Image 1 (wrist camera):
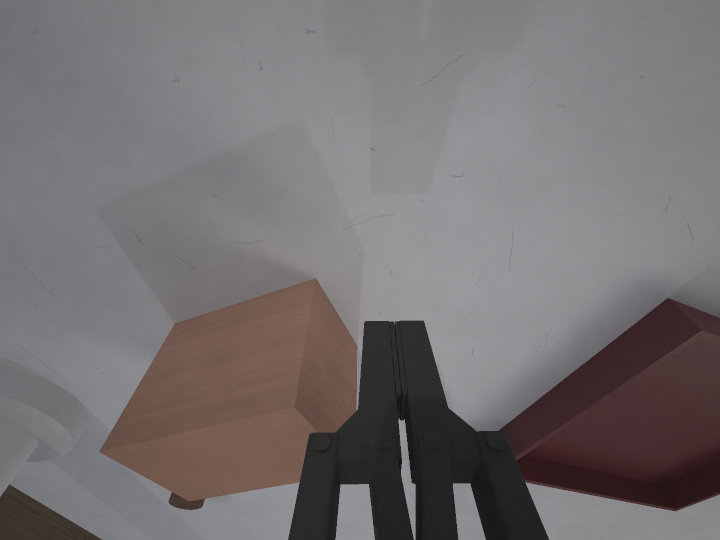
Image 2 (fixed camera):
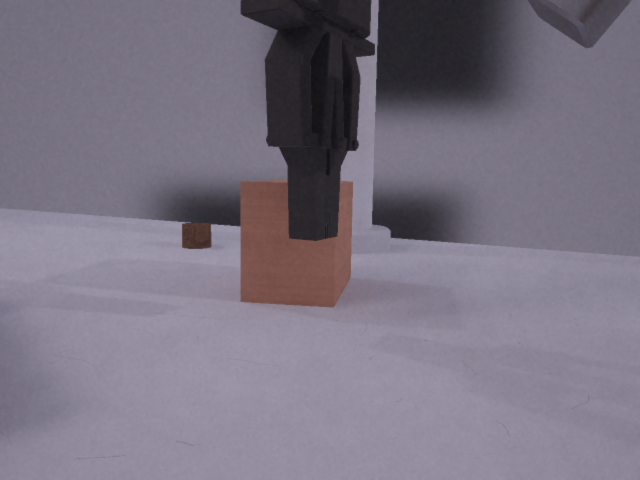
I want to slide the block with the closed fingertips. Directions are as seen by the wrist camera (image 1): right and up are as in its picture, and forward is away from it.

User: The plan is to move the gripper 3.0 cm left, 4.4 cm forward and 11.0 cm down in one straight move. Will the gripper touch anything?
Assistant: Yes

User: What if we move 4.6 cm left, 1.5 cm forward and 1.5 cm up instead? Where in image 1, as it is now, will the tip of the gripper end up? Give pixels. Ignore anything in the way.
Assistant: [280, 290]

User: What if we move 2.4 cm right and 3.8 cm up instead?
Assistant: [456, 231]

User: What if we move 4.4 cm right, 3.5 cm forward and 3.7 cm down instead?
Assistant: [478, 397]
